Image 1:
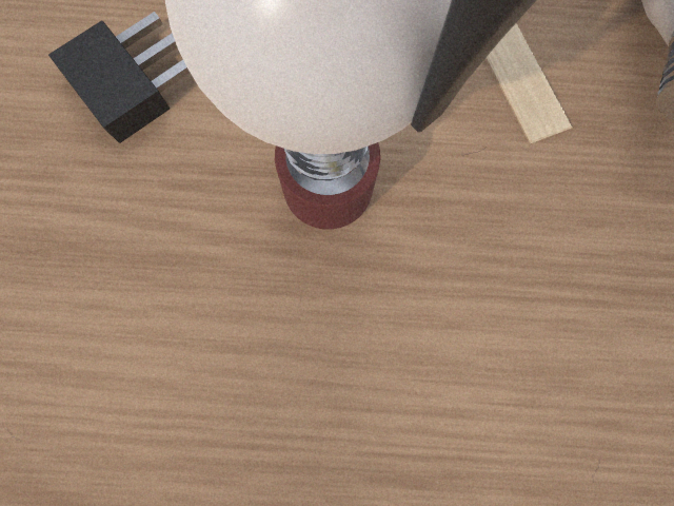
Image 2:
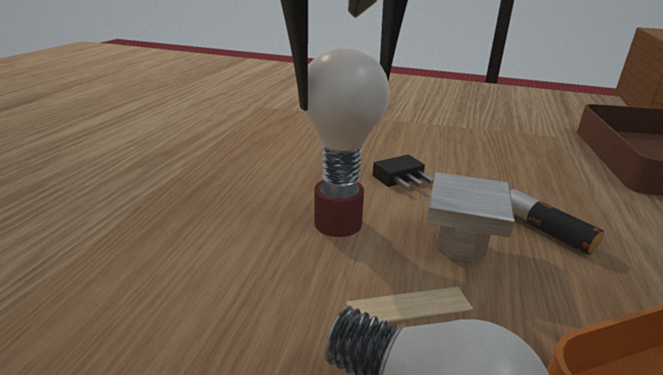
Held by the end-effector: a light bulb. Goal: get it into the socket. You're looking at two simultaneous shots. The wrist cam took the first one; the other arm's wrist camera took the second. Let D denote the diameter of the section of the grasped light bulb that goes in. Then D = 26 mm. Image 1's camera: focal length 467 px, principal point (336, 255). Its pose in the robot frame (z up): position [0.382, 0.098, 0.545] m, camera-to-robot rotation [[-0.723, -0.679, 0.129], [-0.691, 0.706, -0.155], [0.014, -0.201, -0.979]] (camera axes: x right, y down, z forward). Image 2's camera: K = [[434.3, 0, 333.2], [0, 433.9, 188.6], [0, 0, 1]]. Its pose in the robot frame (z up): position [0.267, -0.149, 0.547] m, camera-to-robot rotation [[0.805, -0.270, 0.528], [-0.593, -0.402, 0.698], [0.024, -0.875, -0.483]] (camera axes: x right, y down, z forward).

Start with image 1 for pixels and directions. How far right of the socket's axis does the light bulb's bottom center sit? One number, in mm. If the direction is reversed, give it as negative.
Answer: -0.7
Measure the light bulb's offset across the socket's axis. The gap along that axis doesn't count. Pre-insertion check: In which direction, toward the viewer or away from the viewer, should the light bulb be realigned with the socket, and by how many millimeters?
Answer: Toward the viewer, 0.9 mm
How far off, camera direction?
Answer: 0.9 mm too far from the camera.
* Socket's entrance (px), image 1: (327, 154)
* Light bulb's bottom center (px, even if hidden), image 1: (325, 142)
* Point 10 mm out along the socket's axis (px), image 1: (327, 141)
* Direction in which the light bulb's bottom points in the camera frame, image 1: [-0.01, 0.20, 0.98]
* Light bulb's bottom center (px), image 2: (341, 178)
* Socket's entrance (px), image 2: (339, 188)
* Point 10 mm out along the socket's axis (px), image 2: (339, 175)
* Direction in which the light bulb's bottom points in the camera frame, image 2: [-0.02, 0.88, 0.48]
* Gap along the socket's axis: 7.3 mm
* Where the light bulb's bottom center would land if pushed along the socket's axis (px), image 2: (340, 187)
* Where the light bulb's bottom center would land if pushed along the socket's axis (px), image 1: (325, 152)
